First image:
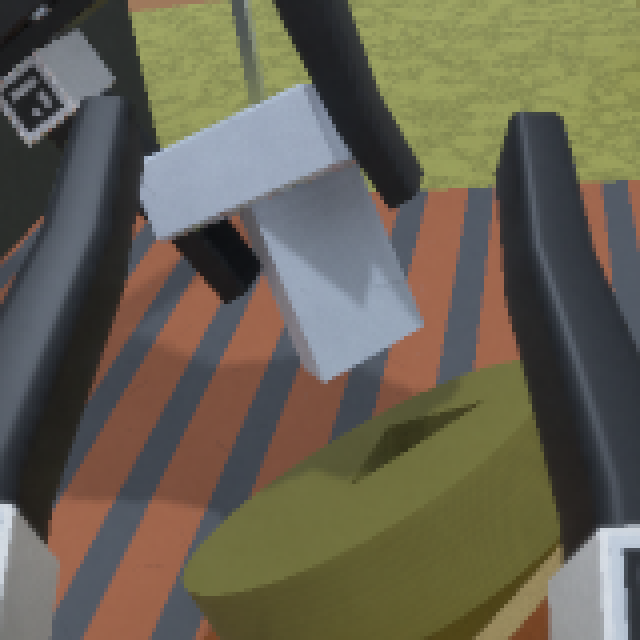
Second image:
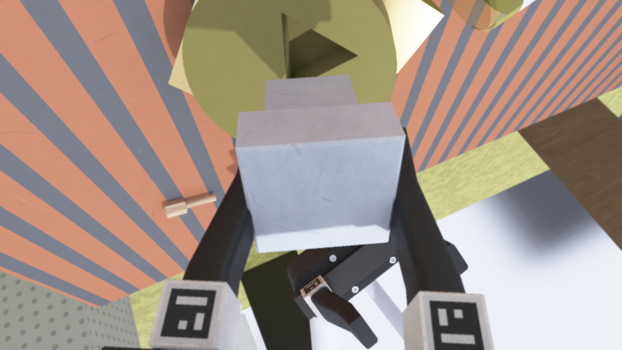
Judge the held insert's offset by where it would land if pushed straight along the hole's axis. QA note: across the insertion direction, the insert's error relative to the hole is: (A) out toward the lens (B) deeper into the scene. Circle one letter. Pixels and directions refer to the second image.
B
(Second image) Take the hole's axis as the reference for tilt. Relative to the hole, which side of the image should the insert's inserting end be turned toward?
Right
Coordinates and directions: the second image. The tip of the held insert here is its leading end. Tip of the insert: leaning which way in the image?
Left
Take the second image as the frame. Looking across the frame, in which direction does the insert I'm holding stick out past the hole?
To the right.
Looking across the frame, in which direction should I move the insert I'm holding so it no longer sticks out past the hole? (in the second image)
To the left.
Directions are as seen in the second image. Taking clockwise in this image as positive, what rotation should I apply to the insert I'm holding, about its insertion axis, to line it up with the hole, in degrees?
+31°
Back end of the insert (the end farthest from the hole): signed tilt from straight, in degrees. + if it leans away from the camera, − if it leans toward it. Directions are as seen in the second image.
-4°
